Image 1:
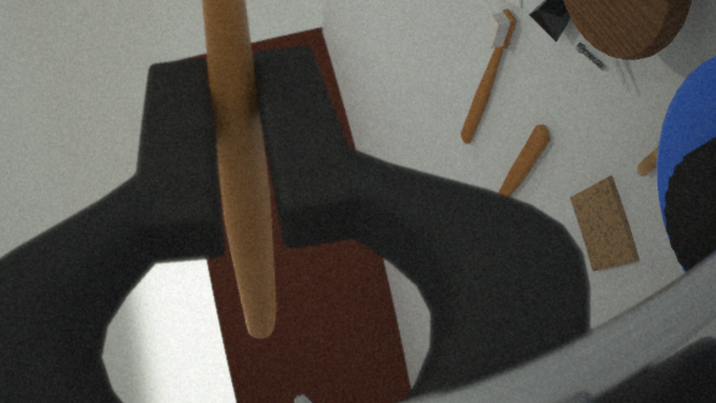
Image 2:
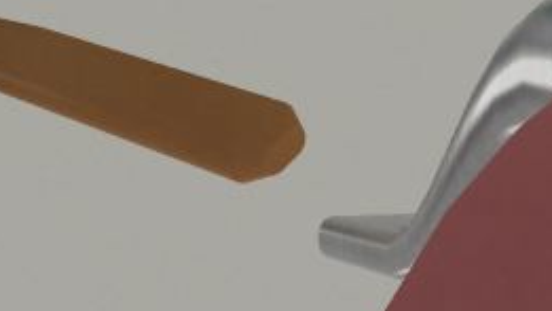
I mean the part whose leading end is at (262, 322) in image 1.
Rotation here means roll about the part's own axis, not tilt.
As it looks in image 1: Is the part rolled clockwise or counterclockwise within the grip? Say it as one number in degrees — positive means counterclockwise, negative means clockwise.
-15
